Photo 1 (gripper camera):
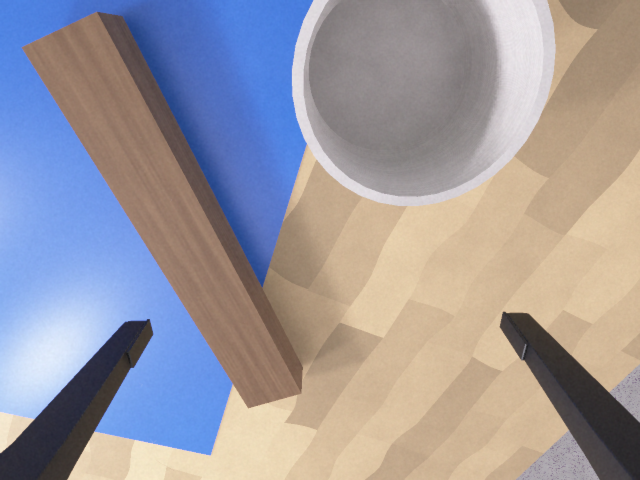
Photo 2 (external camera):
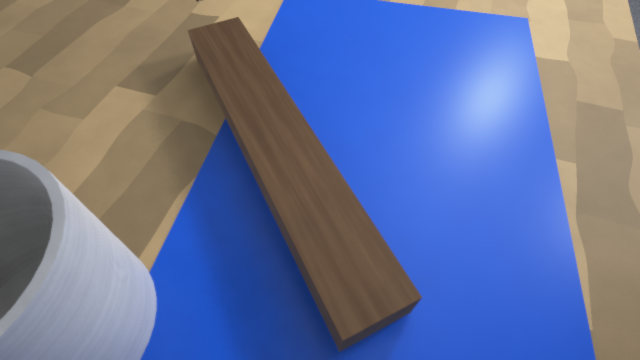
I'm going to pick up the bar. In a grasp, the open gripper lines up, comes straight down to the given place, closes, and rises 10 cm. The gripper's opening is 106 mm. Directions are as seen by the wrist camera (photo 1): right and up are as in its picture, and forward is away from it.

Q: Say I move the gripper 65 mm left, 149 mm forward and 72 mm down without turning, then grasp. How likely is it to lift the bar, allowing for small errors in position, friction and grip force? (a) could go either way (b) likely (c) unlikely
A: c

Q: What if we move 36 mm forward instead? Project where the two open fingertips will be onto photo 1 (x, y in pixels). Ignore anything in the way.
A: (190, 306) and (458, 300)

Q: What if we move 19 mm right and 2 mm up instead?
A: (213, 318) and (563, 311)

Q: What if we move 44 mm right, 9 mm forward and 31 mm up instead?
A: (298, 226) and (623, 218)

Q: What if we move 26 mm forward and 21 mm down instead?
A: (181, 367) and (468, 361)
